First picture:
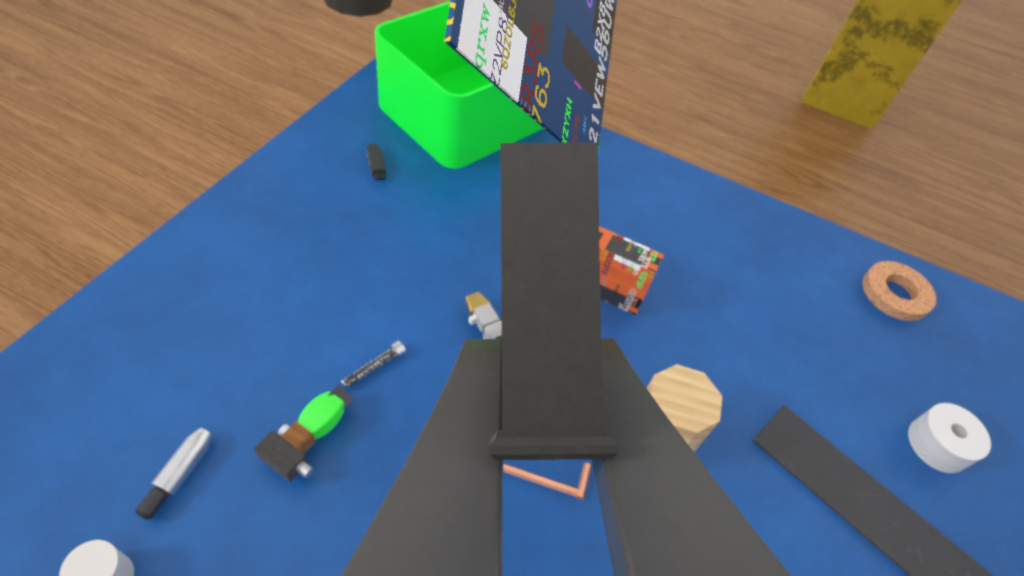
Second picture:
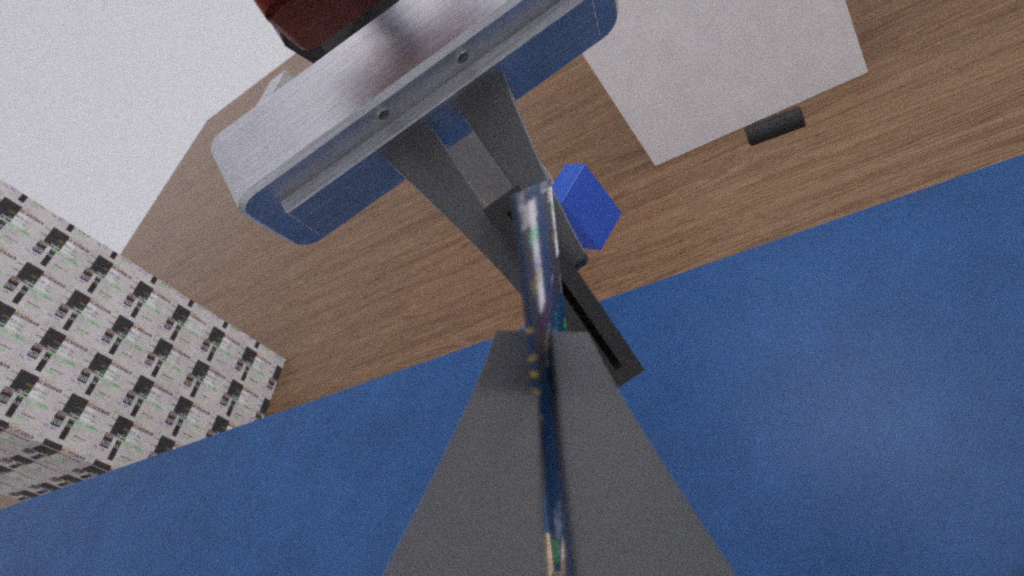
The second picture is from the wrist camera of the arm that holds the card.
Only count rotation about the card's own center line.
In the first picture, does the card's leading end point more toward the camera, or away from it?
Toward

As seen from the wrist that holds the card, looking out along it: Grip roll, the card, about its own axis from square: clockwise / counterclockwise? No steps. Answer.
Counterclockwise

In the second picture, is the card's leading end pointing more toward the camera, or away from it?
Away
